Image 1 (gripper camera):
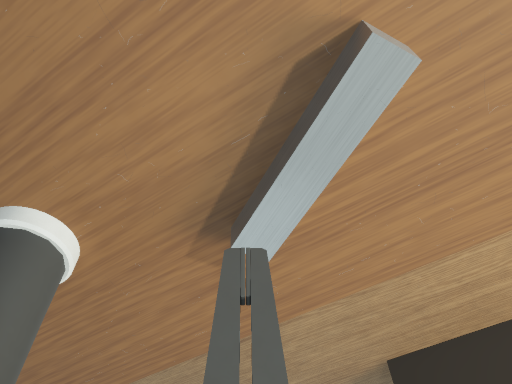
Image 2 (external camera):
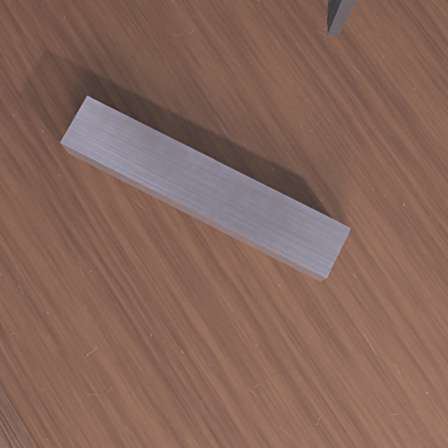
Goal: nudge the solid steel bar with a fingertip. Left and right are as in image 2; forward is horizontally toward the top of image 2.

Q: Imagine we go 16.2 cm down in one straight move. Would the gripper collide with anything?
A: No.
